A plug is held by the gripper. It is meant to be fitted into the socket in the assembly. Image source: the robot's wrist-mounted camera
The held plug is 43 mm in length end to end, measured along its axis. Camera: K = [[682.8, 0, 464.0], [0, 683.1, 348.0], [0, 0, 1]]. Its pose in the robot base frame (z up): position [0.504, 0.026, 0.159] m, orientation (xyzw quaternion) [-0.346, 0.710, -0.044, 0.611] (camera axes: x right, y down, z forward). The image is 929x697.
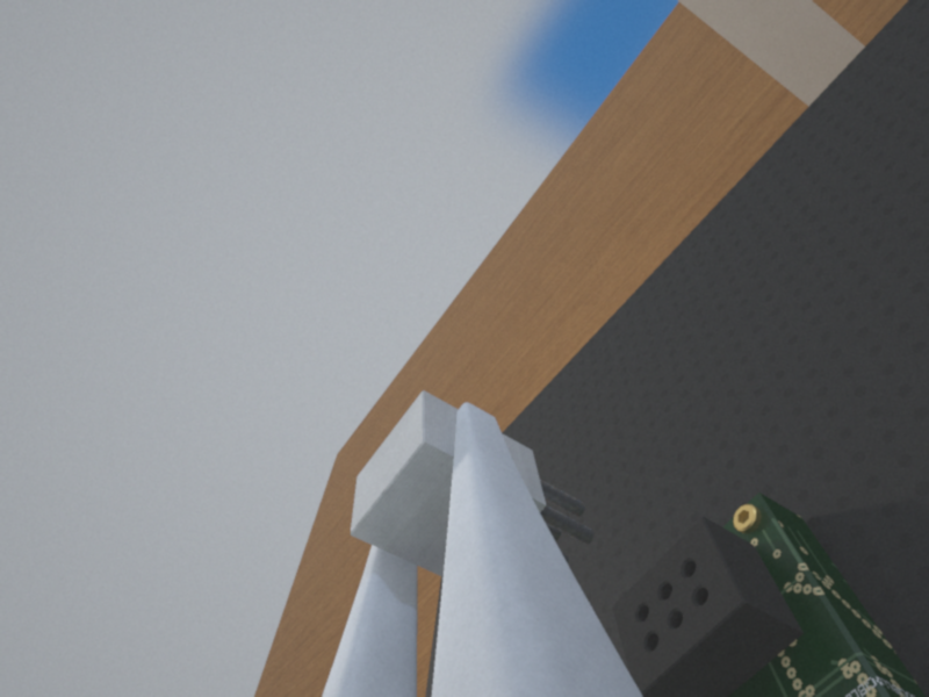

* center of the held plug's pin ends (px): (560, 547)
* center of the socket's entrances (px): (669, 604)
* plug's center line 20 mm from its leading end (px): (482, 508)
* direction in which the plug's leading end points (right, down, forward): [0.82, 0.48, 0.31]
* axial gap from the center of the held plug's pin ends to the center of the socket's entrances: 30 mm
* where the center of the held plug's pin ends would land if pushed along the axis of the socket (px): (669, 604)
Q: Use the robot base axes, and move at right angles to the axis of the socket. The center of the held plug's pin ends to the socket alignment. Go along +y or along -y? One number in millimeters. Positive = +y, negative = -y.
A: 0
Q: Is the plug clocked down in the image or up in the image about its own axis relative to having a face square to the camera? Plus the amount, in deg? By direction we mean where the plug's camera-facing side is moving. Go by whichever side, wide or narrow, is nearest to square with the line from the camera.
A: 34° down
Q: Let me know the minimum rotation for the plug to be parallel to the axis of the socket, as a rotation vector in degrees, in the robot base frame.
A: [-2, 3, 0]
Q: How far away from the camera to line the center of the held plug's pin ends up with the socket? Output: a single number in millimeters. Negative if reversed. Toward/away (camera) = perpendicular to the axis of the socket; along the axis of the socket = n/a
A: 0
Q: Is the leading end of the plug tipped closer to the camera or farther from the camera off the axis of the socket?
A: farther
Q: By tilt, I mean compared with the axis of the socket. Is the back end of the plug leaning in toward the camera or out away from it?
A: toward
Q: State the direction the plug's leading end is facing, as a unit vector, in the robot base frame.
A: [0.06, 0.03, -1.00]
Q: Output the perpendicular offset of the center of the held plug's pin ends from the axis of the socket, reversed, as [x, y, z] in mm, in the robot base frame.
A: [-0.1, 0.0, 0.0]
